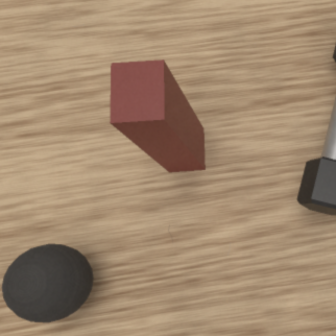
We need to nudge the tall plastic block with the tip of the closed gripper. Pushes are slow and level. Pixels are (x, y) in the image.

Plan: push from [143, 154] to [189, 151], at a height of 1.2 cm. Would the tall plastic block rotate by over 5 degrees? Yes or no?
Yes
